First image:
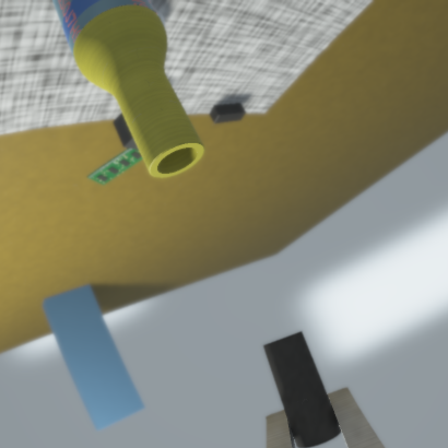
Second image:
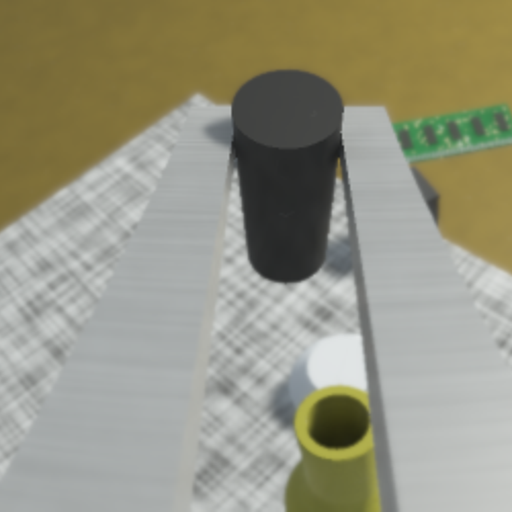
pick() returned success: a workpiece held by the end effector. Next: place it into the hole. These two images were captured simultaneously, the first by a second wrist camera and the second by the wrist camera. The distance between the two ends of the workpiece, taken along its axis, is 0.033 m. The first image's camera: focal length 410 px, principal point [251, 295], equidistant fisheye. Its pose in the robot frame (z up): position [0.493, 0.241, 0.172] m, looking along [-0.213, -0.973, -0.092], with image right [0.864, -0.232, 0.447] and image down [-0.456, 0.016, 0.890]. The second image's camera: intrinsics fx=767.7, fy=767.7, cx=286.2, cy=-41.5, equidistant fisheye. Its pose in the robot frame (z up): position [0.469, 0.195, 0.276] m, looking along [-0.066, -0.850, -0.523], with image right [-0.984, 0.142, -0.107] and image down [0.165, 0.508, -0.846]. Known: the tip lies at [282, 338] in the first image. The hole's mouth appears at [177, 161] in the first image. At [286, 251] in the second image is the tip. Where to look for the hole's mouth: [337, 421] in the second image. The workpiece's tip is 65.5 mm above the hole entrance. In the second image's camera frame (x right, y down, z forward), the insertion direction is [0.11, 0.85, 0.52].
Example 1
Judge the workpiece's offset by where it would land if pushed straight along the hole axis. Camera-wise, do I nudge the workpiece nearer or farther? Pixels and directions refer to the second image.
nearer
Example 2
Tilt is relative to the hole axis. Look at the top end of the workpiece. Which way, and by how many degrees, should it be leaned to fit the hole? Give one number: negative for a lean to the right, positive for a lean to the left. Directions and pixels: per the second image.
+6°
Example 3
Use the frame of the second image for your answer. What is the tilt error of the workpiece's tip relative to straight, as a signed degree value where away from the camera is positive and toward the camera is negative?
+3°
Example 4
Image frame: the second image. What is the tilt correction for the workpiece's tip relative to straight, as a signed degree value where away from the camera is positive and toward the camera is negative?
-3°
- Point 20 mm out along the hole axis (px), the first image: [202, 212]
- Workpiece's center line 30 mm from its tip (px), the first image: [315, 429]
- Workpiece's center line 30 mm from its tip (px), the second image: [287, 122]
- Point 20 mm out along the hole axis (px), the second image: [332, 383]
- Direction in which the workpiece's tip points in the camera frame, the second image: [0.00, 0.83, 0.56]
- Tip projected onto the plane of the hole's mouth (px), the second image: [318, 416]
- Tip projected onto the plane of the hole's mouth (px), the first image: [190, 156]
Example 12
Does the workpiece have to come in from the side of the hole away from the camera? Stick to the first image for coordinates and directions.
Yes
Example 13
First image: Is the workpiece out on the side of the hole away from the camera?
Yes
